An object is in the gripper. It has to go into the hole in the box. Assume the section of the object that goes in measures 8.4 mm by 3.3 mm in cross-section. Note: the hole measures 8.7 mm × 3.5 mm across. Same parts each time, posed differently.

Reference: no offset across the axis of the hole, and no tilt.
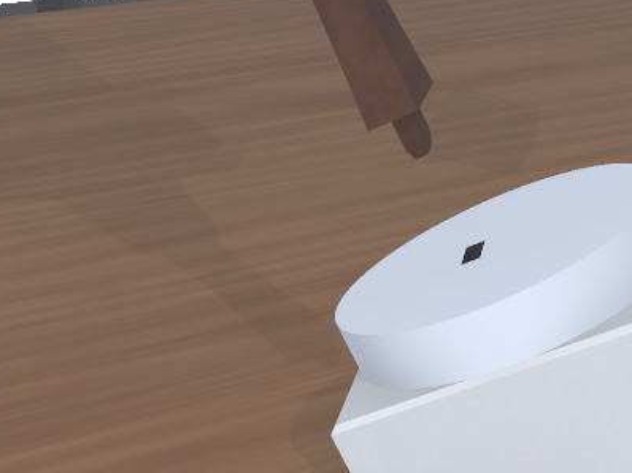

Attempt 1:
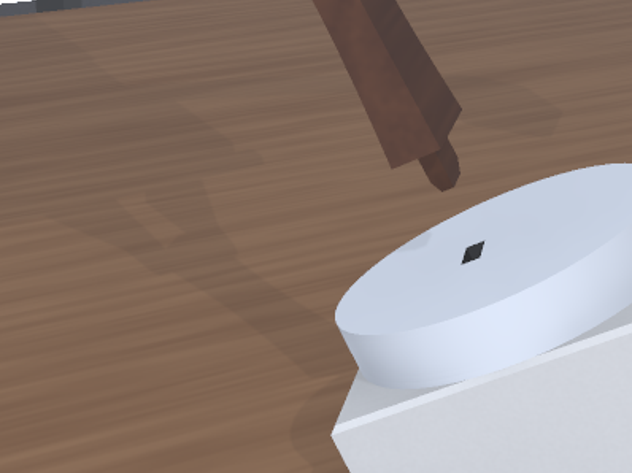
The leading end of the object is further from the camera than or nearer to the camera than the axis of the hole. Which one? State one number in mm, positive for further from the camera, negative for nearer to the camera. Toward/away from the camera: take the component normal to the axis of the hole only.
-1
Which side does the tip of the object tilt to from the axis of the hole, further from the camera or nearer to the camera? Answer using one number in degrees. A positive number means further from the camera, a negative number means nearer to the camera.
3
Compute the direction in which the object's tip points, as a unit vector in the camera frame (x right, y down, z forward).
[0.50, 0.84, 0.21]

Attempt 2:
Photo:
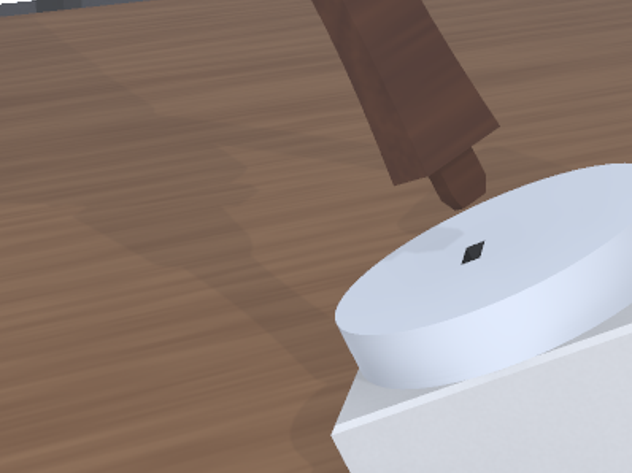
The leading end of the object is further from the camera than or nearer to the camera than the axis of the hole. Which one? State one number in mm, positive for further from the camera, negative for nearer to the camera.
-2
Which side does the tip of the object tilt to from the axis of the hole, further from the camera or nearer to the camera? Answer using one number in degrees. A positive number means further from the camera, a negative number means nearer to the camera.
-3
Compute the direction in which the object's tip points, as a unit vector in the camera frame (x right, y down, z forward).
[0.48, 0.87, 0.12]

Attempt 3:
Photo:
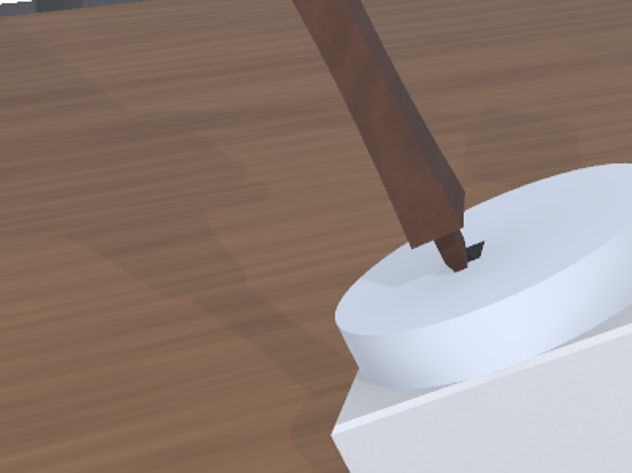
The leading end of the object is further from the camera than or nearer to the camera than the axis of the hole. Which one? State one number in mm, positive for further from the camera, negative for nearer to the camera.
-4
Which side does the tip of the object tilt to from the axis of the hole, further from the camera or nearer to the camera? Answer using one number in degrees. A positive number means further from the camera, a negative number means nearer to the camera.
2
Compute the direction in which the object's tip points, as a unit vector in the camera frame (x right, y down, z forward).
[0.48, 0.85, 0.21]

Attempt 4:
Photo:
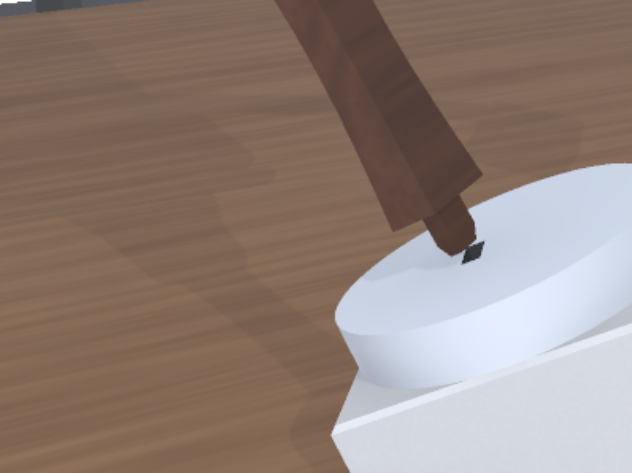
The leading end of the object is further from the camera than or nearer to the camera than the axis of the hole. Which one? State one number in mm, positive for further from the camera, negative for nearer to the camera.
-4
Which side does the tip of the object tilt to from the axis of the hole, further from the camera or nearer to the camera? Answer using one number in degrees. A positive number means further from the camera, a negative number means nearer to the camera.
-7
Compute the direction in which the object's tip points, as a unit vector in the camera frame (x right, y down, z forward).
[0.50, 0.87, 0.05]

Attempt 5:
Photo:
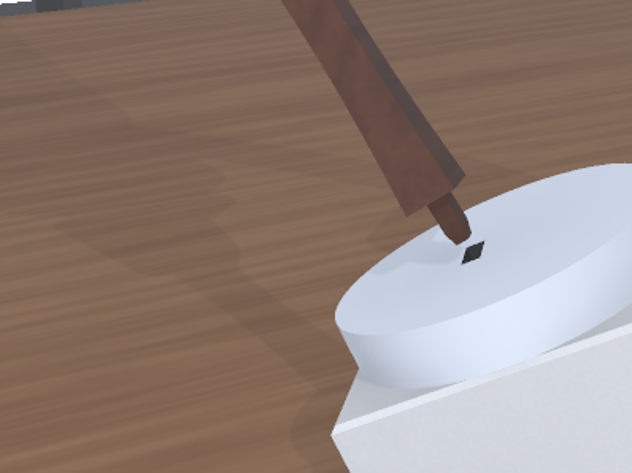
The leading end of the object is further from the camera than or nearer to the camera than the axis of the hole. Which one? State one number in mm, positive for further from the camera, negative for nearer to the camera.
-3
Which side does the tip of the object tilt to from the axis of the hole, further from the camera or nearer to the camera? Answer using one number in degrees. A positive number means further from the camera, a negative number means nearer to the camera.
-10
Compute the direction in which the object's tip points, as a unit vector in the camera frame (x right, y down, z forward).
[0.53, 0.85, -0.01]

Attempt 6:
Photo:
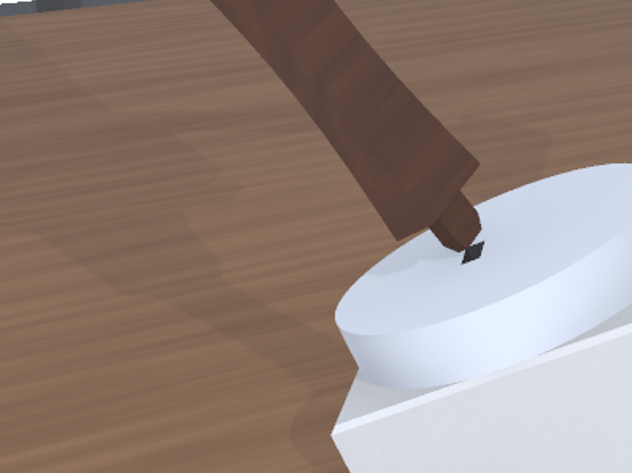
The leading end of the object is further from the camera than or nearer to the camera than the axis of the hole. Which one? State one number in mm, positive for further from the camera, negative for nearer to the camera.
2
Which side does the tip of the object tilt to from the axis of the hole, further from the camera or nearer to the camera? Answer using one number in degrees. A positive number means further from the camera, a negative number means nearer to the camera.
0
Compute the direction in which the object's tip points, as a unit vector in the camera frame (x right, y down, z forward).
[0.64, 0.76, 0.13]

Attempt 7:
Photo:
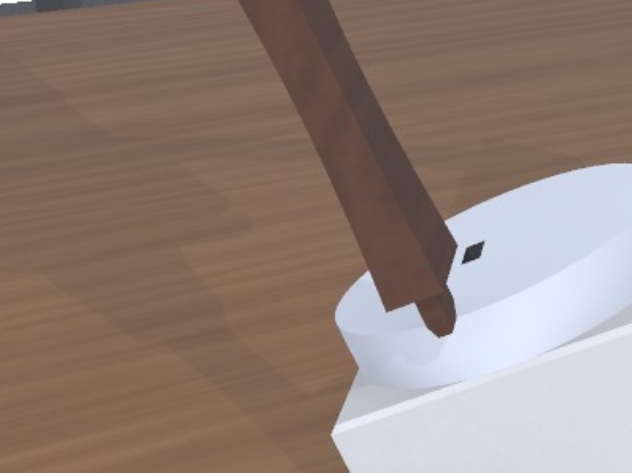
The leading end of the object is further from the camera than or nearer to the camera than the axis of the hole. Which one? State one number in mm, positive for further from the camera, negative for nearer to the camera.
-32
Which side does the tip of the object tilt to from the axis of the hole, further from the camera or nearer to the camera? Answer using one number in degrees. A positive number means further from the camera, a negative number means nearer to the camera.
1
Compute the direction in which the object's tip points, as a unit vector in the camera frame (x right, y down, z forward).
[0.46, 0.87, 0.19]
